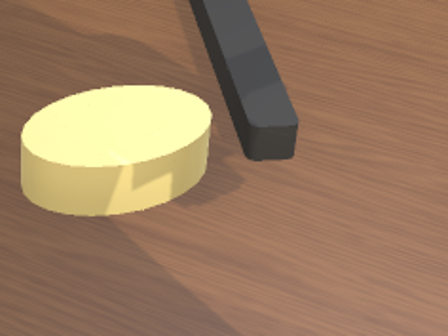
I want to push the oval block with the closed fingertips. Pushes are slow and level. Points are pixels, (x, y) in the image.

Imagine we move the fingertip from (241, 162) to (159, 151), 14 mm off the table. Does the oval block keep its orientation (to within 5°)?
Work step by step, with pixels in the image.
In the image, it goes mostly left.
The center of mass is at (116, 148).
The push's line passes through the center of mass.
Pushing left, through the center of mass, slides it with almost no turn.
Answer: Yes
